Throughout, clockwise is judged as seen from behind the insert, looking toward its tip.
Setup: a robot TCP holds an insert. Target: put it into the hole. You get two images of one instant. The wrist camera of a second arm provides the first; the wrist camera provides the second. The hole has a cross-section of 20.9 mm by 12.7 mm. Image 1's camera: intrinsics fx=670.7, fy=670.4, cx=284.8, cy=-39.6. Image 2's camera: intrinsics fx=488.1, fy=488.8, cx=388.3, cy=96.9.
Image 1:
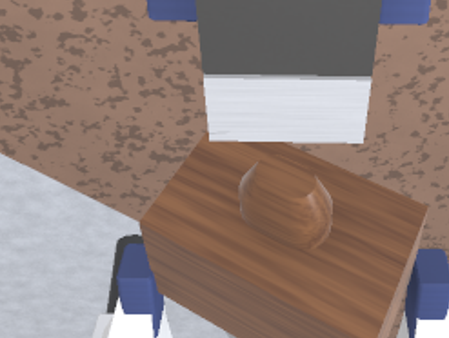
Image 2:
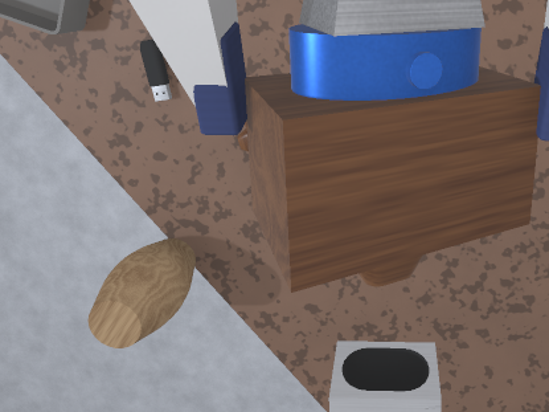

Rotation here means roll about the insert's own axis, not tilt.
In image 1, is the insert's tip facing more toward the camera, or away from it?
Toward

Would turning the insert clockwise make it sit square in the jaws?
Yes
